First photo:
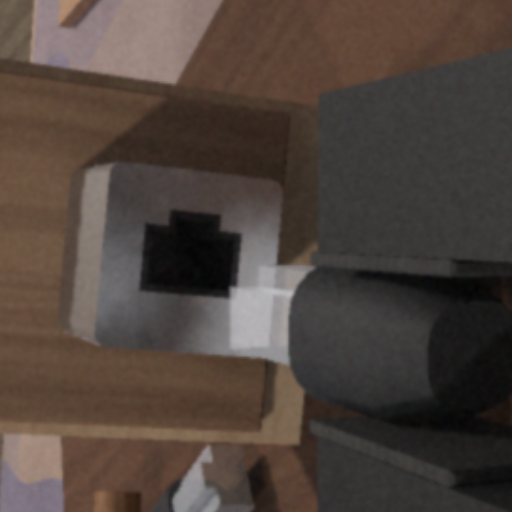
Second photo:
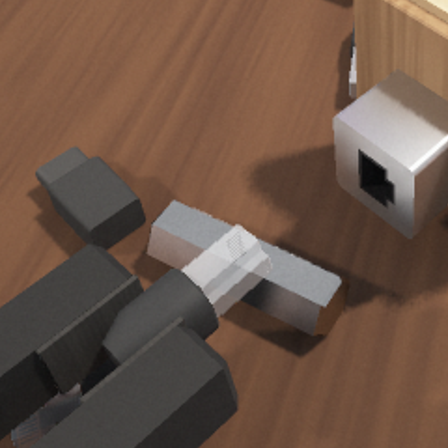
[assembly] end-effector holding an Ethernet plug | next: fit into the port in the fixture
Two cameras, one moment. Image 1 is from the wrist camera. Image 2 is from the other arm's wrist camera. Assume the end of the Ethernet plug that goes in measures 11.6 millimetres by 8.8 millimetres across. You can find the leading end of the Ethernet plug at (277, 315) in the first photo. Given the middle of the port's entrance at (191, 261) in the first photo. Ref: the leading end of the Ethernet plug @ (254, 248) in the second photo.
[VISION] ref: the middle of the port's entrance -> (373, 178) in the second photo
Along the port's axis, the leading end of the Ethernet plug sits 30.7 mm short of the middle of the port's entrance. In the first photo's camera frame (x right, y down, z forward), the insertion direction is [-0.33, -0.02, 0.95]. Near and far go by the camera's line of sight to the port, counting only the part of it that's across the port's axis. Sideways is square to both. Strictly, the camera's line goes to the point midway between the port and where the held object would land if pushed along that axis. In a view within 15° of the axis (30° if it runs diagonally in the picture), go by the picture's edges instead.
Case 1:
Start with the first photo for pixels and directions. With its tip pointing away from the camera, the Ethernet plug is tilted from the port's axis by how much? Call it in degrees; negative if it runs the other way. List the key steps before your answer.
Tip at (277, 315)
30 mm back along its center line: (445, 349)
If it were straight, that would be at (431, 344)
The difference has a component of 14.8 px farther from the camera
At about 10.3 px/mm, that's 14.8 / 10.3 = 1.4 mm
Its rear end leans asin(1.4 / 30) = 3° that way, so its tip points closer to the camera
Answer: -3
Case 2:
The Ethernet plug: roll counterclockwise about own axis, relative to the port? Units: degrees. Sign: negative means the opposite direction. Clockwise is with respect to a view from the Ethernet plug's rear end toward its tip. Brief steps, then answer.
Across its tip, its midline runs from (277, 356) to (278, 275)
Matched to the port, that would run from (273, 355) to (281, 275)
So it's rolled about 6° counterclockwise
Answer: 6
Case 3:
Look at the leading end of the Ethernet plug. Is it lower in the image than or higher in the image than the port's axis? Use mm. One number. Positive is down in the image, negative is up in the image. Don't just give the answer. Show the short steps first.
Tip at (277, 315), port at (191, 261)
Gap along the axis ≈ 30.7 mm
Pushed straight in, it lands at (180, 297)
Its miss has a component of 37.4 px down in the image
Scale that way ≈ 7.38 px/mm
Offset = 37.4 / 7.38 = 5.1 mm
Answer: 5.1
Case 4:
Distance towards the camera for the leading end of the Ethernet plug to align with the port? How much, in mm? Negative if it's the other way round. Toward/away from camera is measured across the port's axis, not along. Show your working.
The first photo: tip at (277, 315), port at (191, 261)
The second photo: tip at (254, 248), port at (373, 178)
Let g be the gap along the axis, d the offset away from the first photo's camera, and s the offset downward in the first photo
s ≈ 5.1 mm
In the first photo it looks 9.9 mm out along the axis: 0.36 g + 0.93 d - 0.04 s = 9.9
In the second photo it looks 28.2 mm out along the axis: 0.9 g + 0.39 d + 0.19 s = 28.2
Solving: g = 30.7 mm, d = -1.0 mm
Answer: -1.0
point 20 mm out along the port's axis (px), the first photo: (250, 267)
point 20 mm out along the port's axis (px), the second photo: (308, 233)
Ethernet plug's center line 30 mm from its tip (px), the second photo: (134, 349)
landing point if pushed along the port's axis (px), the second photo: (357, 164)
